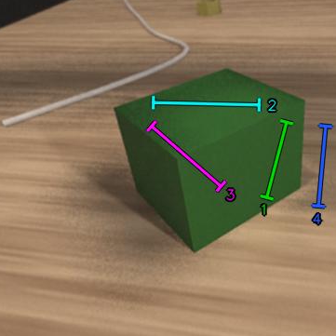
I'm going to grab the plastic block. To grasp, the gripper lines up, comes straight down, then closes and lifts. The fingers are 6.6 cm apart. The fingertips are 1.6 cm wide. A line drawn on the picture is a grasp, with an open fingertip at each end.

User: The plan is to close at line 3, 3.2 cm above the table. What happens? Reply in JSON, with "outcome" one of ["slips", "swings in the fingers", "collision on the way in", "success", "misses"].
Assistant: {"outcome": "success"}
